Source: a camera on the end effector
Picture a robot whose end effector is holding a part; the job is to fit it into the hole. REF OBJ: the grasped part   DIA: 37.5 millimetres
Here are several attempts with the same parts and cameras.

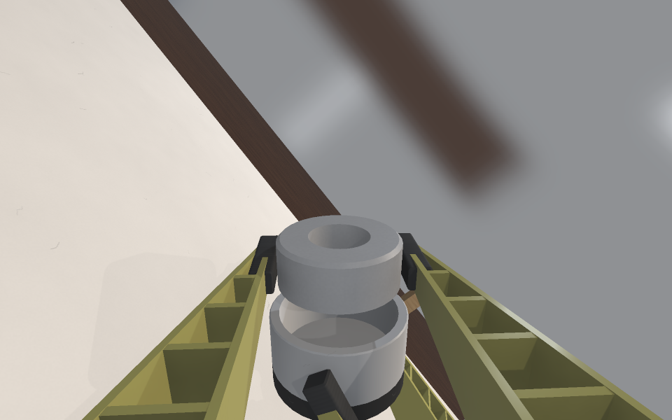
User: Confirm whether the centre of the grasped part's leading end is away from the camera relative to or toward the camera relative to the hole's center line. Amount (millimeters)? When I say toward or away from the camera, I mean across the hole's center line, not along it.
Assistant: 0.0 mm
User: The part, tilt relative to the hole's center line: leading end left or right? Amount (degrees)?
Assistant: 0°
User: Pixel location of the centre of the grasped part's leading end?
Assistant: (339, 278)
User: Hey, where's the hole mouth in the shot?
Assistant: (338, 308)

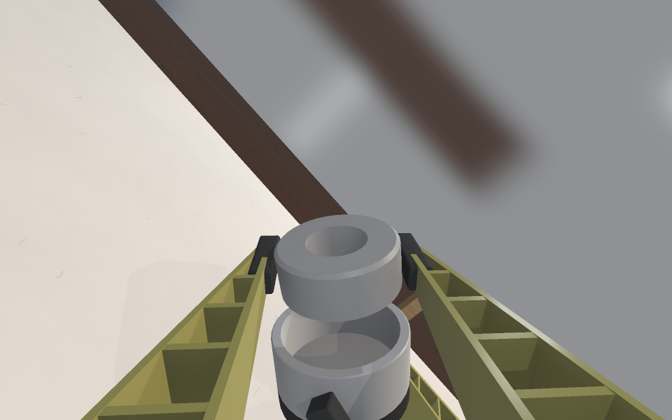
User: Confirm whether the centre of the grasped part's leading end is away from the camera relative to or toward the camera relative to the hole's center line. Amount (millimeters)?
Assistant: 2.8 mm away
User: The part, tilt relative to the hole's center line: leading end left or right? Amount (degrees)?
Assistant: 3° right
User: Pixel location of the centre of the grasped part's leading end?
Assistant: (341, 281)
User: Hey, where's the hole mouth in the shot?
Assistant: (340, 326)

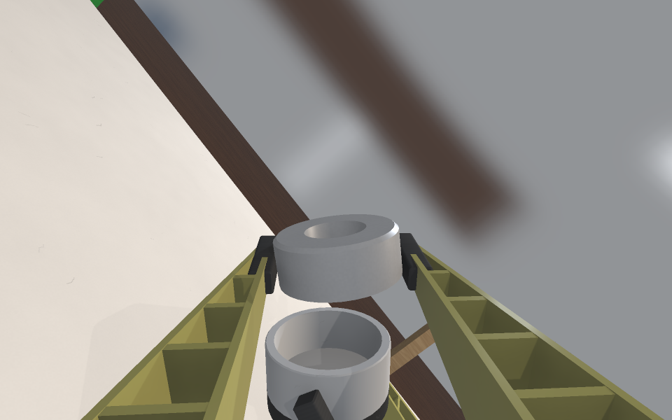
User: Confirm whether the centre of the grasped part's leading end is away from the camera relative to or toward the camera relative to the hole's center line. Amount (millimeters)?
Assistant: 11.5 mm toward
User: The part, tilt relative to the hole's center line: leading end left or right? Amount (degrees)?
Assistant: 7° right
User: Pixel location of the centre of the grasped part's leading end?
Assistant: (340, 274)
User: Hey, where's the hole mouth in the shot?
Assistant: (328, 336)

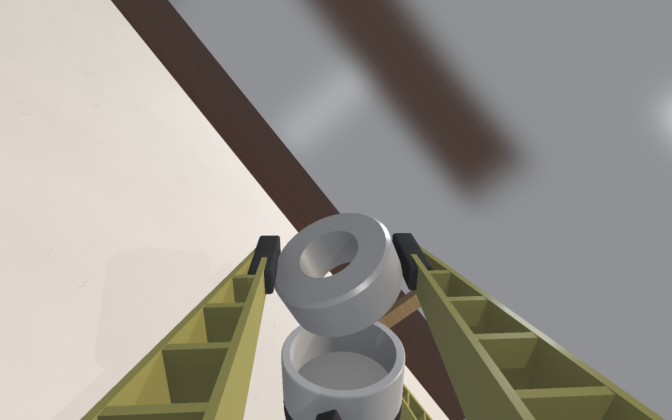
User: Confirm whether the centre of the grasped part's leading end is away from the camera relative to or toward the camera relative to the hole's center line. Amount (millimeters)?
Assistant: 5.2 mm toward
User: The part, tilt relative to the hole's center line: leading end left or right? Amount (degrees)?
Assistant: 21° right
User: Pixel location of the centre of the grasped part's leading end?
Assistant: (345, 284)
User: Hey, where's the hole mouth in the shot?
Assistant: (343, 349)

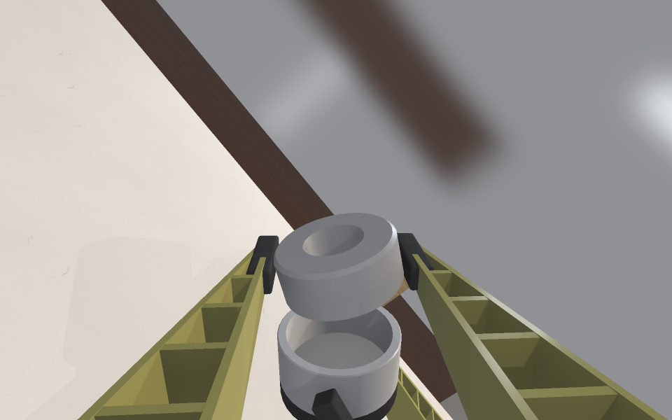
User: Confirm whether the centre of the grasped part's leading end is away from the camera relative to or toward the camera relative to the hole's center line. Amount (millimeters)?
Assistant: 8.2 mm toward
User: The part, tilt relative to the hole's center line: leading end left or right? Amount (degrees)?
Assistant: 13° right
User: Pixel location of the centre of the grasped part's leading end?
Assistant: (343, 280)
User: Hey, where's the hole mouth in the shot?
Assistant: (339, 329)

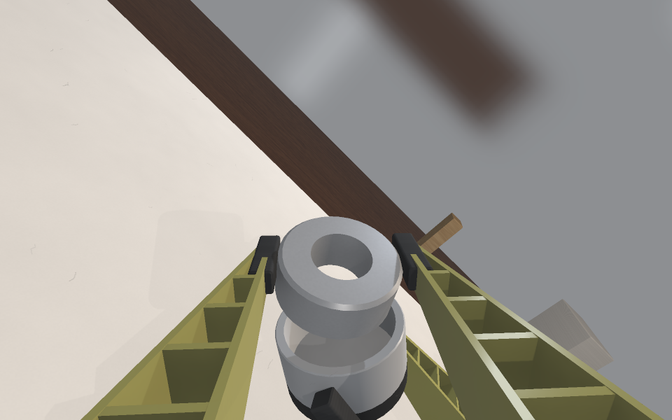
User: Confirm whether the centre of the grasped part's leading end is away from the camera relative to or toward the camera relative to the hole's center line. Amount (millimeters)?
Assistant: 0.0 mm
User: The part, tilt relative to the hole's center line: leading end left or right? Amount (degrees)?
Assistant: 15° left
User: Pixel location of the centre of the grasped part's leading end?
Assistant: (334, 286)
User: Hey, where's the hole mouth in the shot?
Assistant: (339, 321)
